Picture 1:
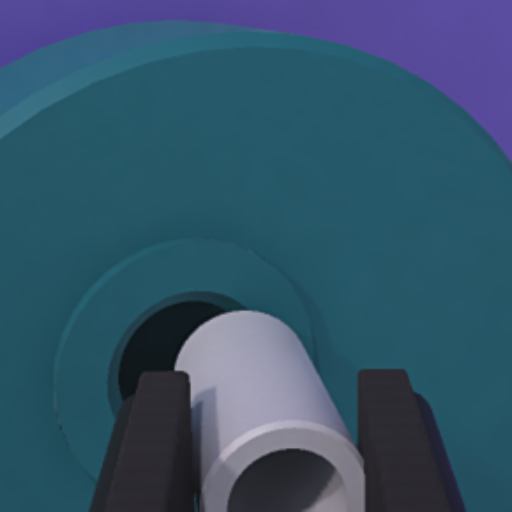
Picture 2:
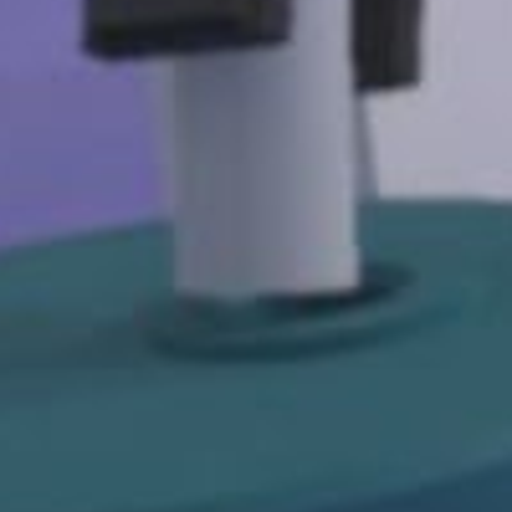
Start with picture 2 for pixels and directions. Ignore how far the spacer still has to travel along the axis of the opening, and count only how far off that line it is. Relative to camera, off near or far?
Near

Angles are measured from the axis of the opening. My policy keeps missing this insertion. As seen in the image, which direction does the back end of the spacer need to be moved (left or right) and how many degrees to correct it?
Left, 6 degrees

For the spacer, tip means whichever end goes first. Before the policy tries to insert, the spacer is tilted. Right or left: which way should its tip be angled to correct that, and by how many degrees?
Right, 6 degrees

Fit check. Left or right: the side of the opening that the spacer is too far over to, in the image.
Left

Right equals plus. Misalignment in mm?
-4 mm

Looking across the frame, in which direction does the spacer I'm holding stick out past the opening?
To the left.

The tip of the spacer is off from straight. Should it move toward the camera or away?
away

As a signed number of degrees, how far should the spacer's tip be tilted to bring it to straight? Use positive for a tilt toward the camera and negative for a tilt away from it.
-11°

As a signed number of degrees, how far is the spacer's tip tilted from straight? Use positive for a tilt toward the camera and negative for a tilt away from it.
+11°
